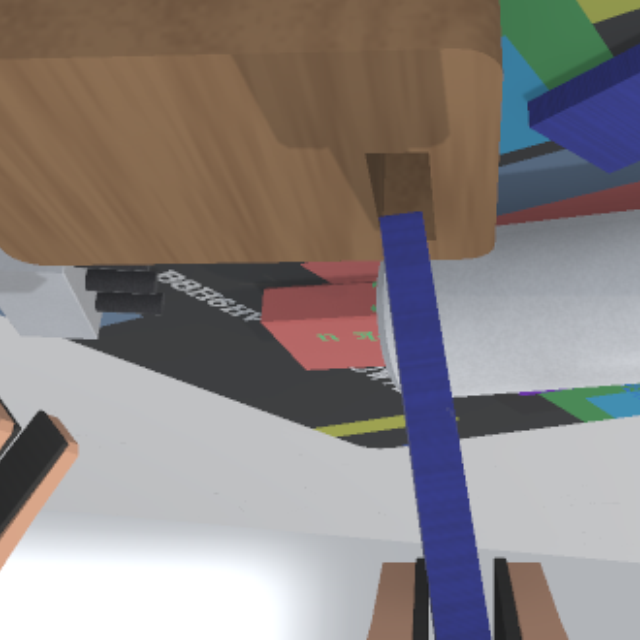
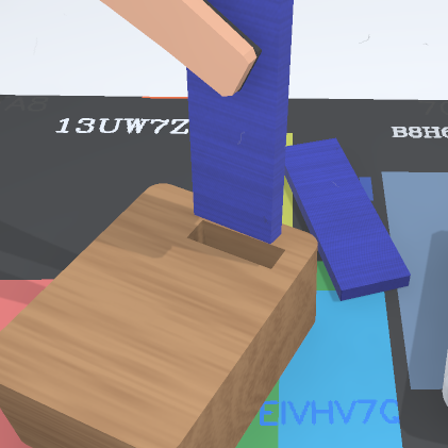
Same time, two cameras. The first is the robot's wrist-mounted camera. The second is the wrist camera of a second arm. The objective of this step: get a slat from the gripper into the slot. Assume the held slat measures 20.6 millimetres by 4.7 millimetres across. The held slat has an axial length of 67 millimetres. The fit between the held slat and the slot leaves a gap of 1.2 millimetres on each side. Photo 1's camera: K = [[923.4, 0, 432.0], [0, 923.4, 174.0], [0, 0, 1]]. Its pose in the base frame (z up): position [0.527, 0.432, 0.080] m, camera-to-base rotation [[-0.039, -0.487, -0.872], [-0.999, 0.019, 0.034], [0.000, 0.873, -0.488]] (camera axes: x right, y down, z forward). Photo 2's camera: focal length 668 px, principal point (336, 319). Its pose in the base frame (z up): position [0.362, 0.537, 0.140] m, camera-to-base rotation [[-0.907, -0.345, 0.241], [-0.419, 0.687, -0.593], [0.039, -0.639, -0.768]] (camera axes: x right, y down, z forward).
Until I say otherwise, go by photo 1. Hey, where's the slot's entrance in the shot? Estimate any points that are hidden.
(403, 200)

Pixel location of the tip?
(403, 252)

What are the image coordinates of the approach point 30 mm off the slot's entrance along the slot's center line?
(399, 452)

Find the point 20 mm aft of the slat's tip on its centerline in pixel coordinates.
(427, 418)

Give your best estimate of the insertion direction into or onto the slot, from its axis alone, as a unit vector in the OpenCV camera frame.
[0.00, -0.87, 0.49]

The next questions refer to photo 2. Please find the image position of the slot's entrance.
(235, 243)

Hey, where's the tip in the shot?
(237, 224)

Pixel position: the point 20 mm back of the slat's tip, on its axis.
(237, 146)

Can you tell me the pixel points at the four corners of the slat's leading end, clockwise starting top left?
(194, 215), (205, 206), (281, 234), (270, 245)

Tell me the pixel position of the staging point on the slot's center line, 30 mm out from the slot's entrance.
(224, 137)

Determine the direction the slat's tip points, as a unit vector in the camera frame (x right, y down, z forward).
[-0.10, 0.74, 0.67]

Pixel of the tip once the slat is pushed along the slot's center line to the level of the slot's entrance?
(239, 245)

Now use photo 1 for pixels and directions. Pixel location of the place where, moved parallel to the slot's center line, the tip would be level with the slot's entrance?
(403, 204)

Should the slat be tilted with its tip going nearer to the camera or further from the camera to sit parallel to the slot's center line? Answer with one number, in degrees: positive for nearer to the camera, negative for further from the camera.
0.8

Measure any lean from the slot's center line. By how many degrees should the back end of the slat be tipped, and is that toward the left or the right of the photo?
8.5°, toward the left.

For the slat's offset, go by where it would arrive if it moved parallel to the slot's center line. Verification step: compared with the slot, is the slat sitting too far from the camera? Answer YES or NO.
YES

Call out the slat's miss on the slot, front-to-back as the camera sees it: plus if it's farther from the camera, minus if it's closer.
+1 mm

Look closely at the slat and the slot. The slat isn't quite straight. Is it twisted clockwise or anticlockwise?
clockwise

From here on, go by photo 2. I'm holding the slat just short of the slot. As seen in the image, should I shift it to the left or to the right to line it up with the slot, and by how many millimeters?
To the left, 1 mm
